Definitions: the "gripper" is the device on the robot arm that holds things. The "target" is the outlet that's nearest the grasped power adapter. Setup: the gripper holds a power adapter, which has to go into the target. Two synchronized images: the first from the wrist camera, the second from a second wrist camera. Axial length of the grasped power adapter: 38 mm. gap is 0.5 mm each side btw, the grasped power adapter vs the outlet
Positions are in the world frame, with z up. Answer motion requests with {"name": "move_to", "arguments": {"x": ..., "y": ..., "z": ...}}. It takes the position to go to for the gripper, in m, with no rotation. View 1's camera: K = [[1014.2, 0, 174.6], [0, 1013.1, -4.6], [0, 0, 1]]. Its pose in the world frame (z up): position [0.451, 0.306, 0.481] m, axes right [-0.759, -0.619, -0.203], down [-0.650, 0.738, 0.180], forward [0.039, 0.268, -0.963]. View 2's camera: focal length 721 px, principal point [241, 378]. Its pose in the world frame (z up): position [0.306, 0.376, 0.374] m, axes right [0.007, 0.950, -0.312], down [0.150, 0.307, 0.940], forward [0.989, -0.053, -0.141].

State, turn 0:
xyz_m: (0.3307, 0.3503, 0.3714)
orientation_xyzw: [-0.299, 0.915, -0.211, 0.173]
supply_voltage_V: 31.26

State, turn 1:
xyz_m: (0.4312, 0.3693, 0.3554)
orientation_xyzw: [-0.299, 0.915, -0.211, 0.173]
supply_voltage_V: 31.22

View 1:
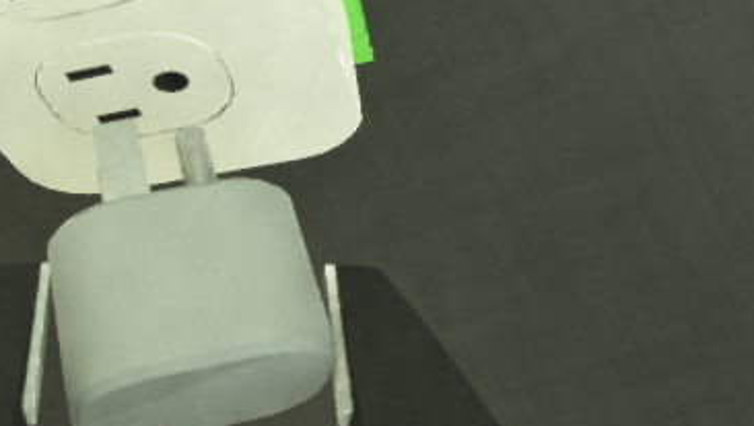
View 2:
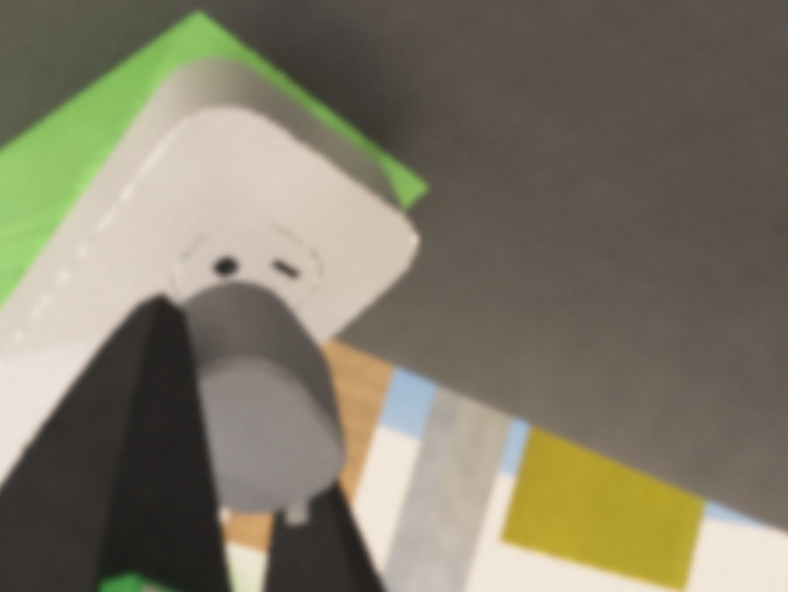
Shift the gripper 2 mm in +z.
{"name": "move_to", "arguments": {"x": 0.4312, "y": 0.3693, "z": 0.3574}}
